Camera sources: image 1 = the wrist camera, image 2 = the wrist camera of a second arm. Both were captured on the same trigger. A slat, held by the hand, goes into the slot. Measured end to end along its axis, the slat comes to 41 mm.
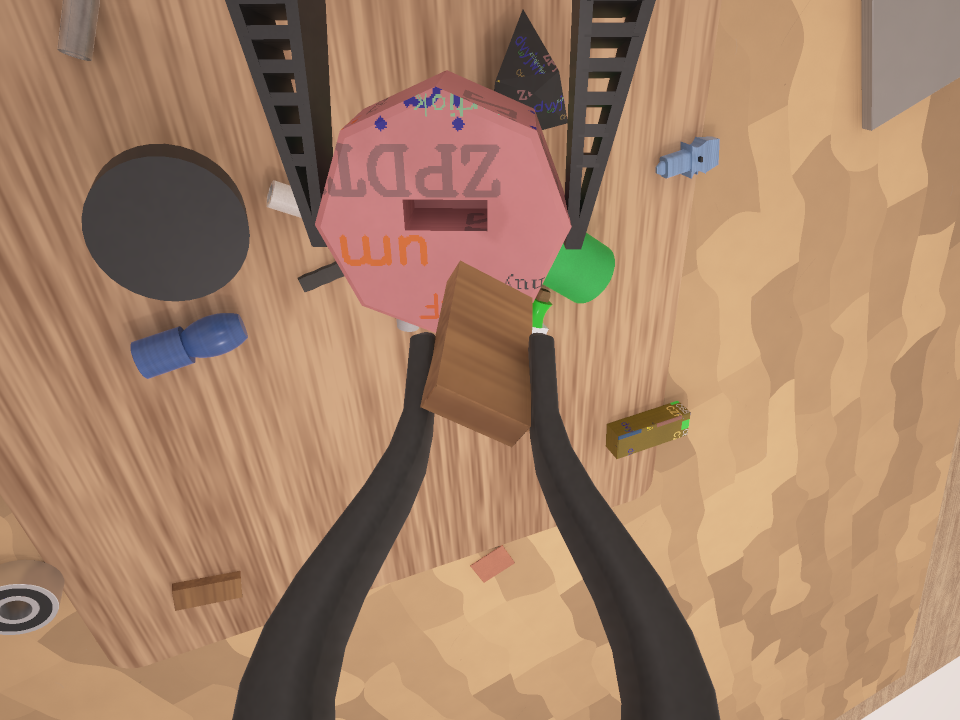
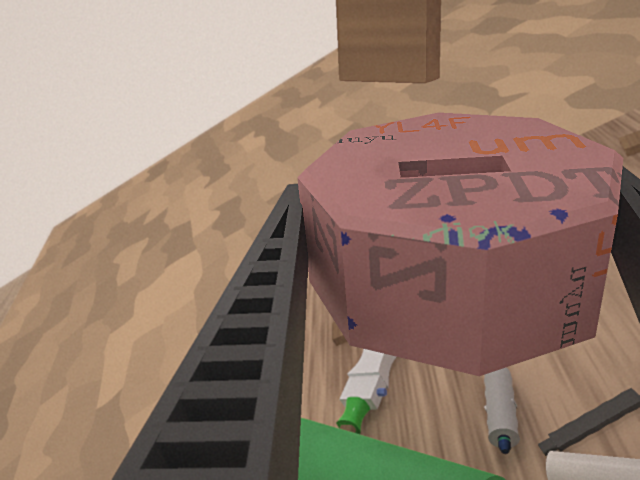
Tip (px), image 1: [489, 289]
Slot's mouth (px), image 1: [445, 215]
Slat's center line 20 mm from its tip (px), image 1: [483, 343]
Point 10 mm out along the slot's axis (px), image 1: [441, 230]
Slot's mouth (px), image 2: [452, 166]
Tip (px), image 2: [388, 80]
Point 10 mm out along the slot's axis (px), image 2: [453, 114]
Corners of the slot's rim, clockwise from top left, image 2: [398, 161], [502, 155], [511, 171], [400, 177]
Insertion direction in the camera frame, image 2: [0.09, 0.87, 0.49]
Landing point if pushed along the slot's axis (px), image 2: [390, 146]
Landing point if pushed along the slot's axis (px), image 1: [492, 264]
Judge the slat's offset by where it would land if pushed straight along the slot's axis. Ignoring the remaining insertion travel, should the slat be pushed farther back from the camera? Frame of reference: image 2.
No.
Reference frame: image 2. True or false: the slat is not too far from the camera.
False
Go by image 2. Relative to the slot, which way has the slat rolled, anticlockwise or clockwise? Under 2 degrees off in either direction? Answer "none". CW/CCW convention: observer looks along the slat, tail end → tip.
Clockwise
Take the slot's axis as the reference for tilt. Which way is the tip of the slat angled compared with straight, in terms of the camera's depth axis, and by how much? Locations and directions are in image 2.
Toward the camera, 7.4°
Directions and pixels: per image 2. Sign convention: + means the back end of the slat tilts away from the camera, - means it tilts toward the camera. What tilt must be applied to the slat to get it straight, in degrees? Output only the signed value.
-7.4
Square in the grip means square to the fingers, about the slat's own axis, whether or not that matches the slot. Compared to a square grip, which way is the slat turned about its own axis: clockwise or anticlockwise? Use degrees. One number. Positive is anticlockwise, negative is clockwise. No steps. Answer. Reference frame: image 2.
-29.4
